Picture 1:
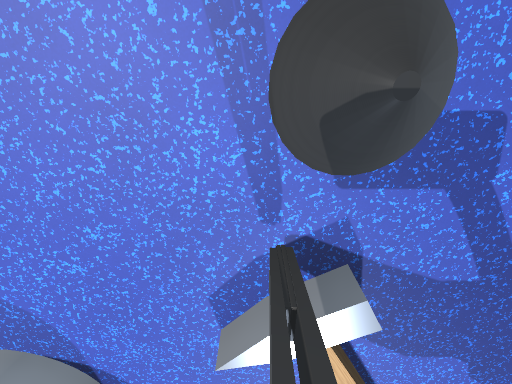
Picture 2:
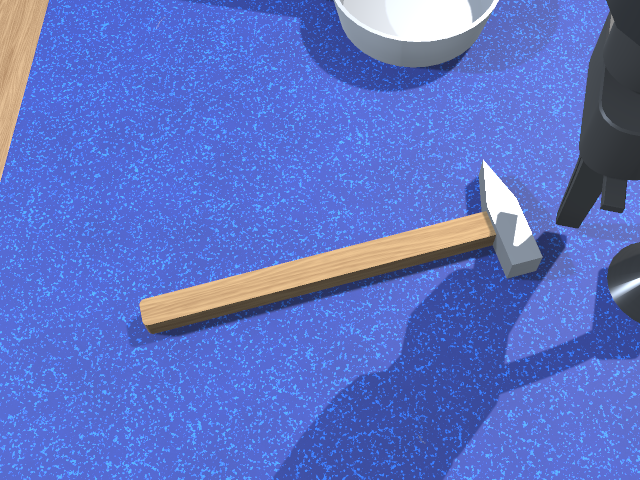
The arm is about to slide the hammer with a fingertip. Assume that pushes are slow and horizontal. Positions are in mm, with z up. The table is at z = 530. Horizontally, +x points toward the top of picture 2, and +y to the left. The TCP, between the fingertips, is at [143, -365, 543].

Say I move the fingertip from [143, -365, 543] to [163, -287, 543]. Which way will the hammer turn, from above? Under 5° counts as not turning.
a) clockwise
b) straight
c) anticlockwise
c
